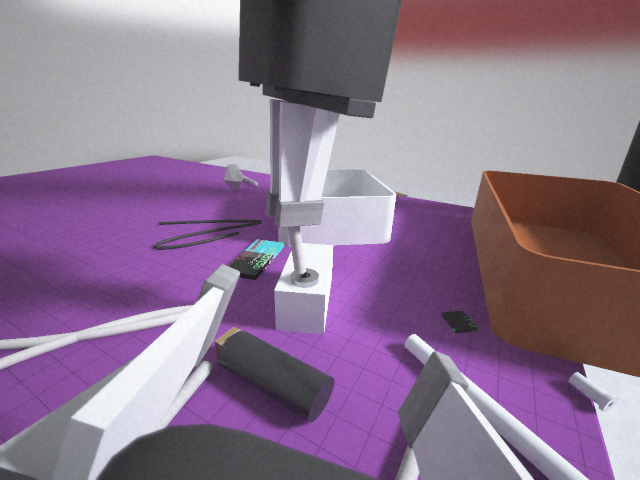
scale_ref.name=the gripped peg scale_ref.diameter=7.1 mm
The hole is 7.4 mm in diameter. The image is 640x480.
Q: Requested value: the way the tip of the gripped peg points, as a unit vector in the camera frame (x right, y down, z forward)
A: [0.11, 0.92, 0.39]
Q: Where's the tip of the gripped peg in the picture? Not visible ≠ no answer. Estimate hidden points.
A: [300, 272]
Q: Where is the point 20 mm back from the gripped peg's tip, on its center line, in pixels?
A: [296, 243]
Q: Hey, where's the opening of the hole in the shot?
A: [304, 275]
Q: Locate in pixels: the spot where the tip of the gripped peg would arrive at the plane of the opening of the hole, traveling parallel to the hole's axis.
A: [300, 275]
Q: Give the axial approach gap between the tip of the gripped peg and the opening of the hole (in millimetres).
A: 2
